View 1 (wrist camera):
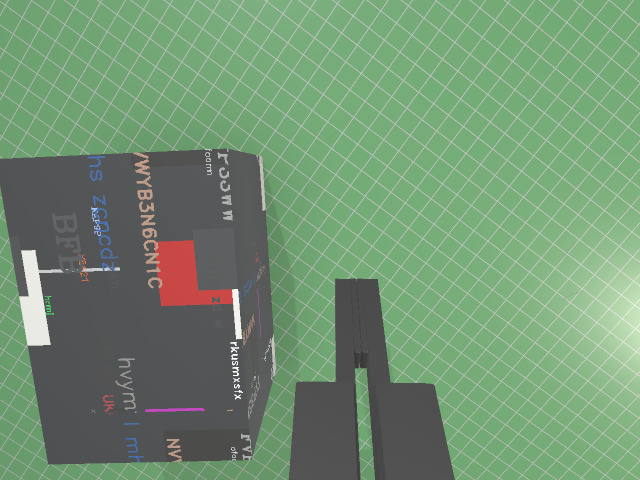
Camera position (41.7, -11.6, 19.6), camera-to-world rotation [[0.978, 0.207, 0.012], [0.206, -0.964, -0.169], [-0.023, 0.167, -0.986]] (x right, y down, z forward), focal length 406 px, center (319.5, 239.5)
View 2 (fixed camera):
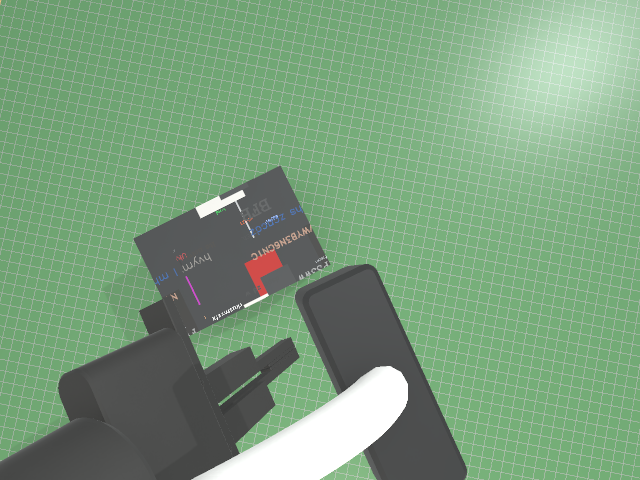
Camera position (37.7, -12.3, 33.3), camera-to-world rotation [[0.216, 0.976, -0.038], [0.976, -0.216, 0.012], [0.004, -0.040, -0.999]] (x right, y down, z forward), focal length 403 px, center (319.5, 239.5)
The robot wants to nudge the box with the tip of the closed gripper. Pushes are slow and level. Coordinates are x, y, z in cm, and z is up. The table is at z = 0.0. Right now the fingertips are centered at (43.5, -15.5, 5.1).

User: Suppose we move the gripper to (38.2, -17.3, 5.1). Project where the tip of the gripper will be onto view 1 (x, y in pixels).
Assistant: (206, 301)

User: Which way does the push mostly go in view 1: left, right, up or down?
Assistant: left

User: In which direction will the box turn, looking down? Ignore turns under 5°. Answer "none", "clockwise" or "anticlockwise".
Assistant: none
